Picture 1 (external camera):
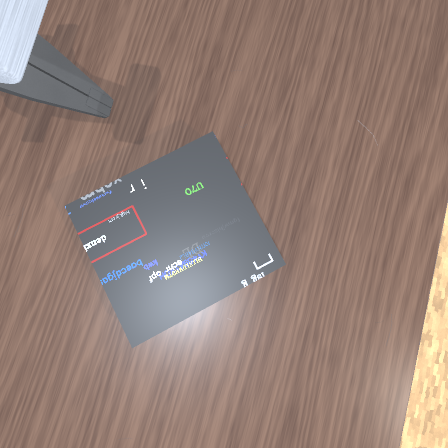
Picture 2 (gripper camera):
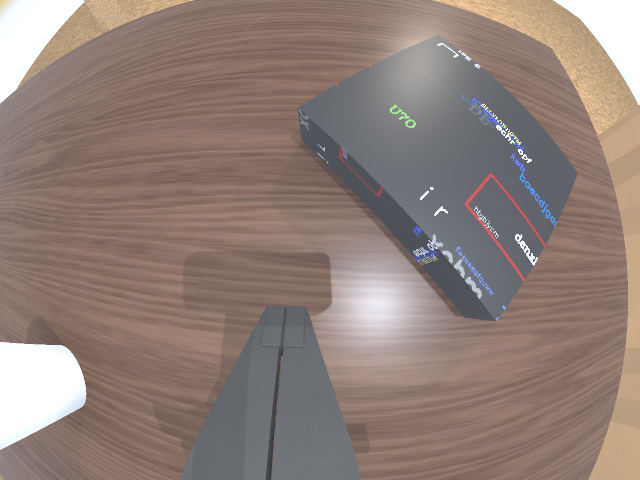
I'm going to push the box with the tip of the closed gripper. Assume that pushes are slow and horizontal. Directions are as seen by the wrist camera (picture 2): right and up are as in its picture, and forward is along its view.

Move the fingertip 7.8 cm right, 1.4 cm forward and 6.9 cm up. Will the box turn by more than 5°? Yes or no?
No

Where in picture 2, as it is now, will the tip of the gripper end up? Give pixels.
(449, 160)
